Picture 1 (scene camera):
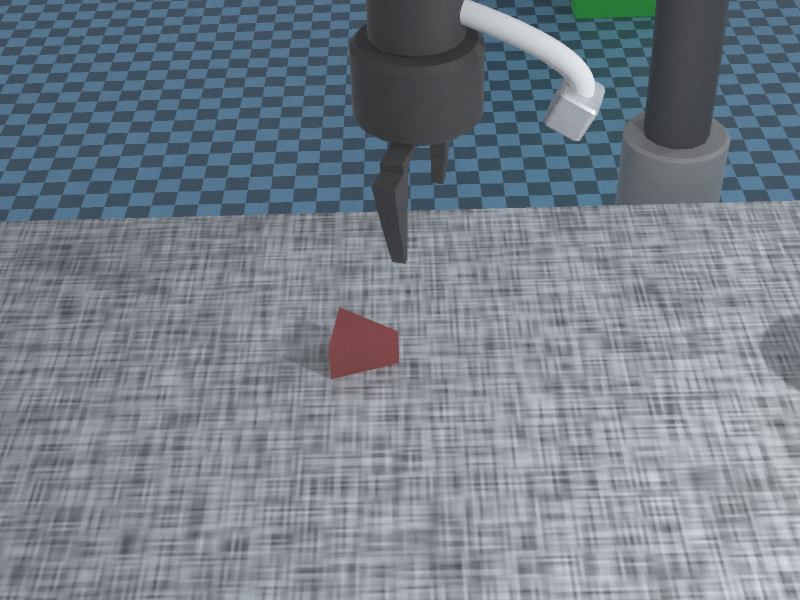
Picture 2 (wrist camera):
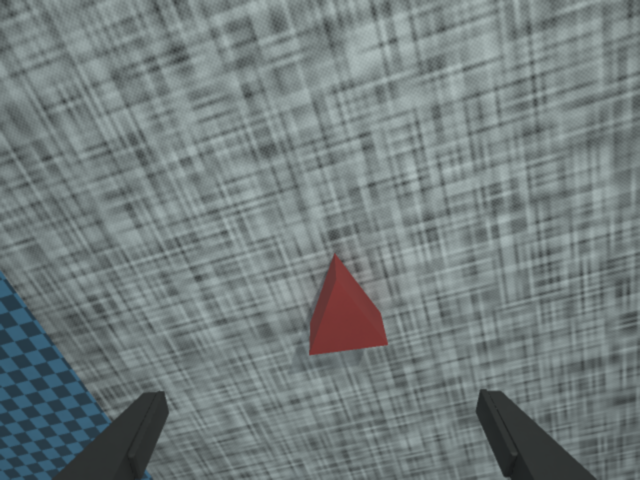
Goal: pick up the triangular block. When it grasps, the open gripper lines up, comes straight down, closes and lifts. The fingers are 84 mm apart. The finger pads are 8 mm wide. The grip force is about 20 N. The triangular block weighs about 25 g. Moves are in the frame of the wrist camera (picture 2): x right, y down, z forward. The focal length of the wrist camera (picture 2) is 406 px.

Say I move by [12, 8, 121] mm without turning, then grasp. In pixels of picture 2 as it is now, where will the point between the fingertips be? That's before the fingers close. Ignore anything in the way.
[341, 329]

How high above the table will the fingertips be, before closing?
12 mm

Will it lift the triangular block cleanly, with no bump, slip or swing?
Yes

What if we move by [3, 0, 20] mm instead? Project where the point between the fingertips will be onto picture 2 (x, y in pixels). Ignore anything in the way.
[330, 376]

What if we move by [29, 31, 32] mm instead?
[405, 452]

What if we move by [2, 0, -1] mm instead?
[329, 402]

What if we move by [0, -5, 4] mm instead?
[322, 375]

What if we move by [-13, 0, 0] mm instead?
[273, 400]

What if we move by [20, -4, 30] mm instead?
[380, 354]

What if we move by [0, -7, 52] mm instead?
[321, 331]
